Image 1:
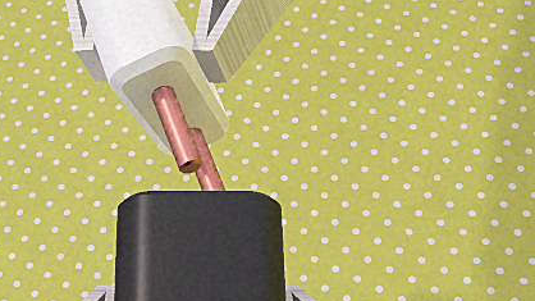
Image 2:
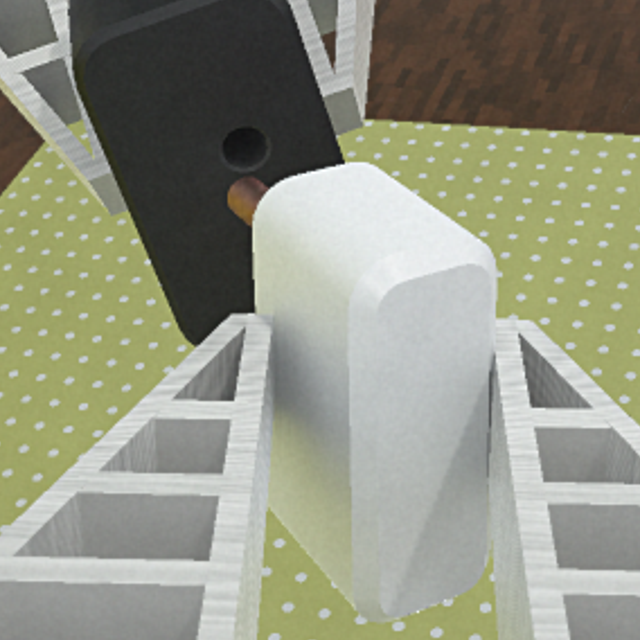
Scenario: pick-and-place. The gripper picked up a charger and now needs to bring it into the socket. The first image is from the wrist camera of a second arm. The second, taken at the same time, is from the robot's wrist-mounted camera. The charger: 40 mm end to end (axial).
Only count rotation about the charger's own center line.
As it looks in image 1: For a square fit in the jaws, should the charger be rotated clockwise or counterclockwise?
counterclockwise
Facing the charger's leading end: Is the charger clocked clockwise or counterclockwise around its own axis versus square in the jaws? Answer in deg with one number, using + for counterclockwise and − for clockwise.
-2
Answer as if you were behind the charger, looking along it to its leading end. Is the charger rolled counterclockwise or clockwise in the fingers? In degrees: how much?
counterclockwise, 2 degrees
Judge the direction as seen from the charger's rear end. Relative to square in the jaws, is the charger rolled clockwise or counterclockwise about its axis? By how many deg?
counterclockwise, 2 degrees
